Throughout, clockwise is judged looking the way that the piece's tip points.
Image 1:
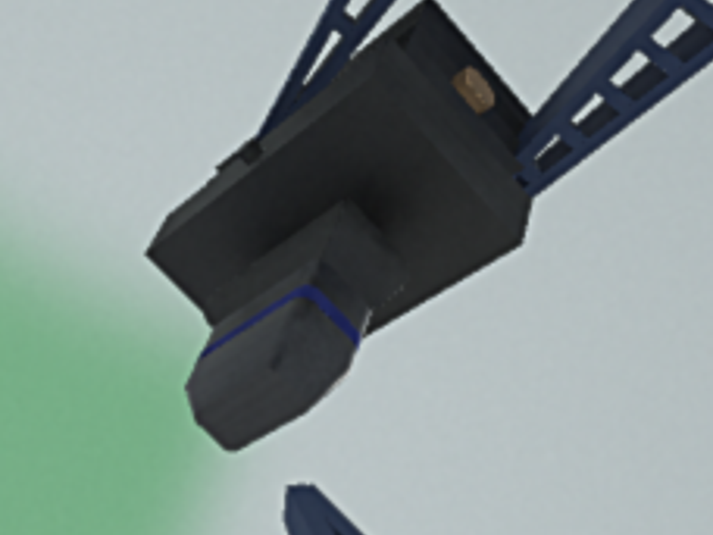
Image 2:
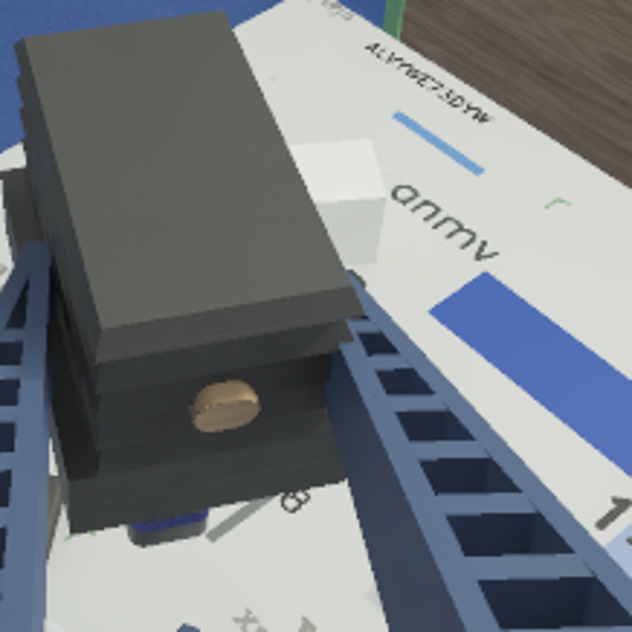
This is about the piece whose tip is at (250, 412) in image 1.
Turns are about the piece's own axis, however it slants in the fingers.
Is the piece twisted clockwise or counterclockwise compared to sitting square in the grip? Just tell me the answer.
Counterclockwise

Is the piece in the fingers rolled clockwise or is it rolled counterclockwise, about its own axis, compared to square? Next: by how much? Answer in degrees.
11° counterclockwise
